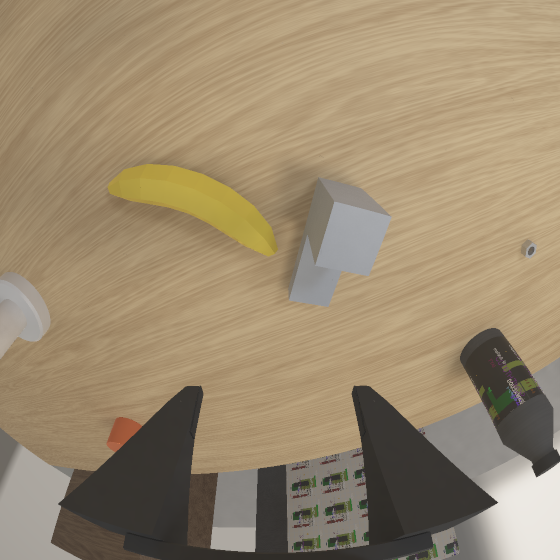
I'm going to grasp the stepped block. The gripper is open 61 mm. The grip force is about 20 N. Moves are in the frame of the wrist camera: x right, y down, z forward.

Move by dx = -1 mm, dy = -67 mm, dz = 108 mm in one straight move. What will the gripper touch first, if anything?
The stepped block

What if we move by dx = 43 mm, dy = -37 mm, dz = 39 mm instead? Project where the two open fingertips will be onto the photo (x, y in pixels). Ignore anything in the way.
[303, 294] and [411, 293]

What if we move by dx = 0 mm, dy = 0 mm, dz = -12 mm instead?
[194, 401] and [360, 400]
